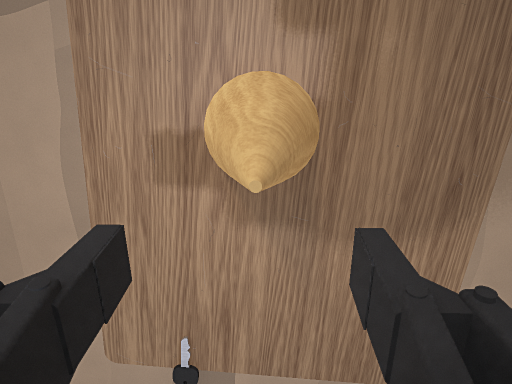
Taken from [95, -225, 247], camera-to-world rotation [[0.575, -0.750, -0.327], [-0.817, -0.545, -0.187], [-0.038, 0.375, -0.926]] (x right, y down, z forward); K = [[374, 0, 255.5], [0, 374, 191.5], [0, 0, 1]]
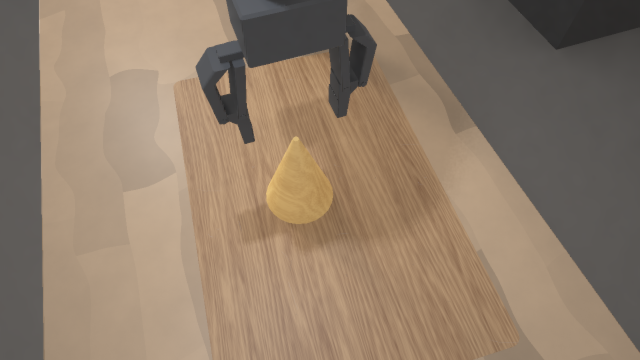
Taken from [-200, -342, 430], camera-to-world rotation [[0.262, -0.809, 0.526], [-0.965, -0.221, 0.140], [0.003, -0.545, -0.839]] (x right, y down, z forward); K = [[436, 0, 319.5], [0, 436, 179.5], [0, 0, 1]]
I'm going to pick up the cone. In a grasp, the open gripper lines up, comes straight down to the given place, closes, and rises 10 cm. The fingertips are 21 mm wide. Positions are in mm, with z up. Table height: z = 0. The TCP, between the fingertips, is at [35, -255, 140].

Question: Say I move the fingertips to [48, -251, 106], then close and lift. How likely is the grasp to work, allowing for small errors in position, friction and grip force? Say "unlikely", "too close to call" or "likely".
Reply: unlikely

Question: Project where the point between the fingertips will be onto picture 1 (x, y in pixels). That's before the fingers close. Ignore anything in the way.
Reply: [256, 183]

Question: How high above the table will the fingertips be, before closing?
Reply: 106 mm

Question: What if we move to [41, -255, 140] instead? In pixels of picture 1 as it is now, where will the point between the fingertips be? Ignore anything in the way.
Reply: [248, 243]

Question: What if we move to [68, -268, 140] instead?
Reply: [331, 204]

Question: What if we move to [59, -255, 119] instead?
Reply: [279, 179]

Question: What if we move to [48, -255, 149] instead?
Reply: [259, 242]
